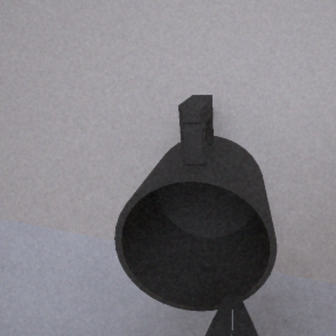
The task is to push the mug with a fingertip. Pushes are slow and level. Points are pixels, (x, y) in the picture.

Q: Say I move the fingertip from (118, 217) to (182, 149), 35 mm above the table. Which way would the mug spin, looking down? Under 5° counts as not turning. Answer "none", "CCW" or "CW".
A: CW
